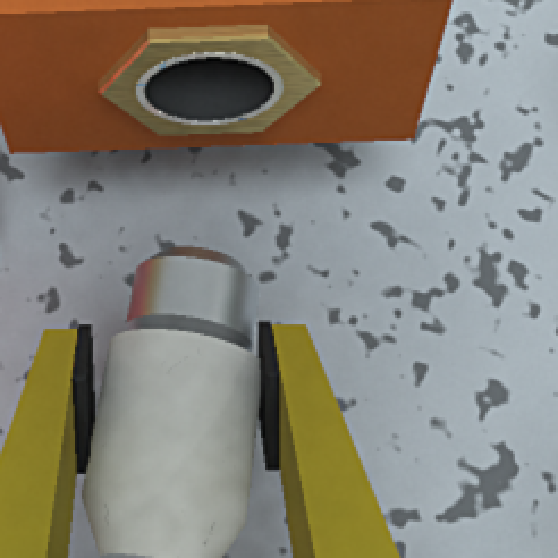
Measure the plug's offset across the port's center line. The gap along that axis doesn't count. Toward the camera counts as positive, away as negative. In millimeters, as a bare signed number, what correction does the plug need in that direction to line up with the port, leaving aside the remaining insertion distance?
16
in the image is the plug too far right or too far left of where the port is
too far left
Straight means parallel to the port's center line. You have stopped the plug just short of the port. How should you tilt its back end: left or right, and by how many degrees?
Right, 10°
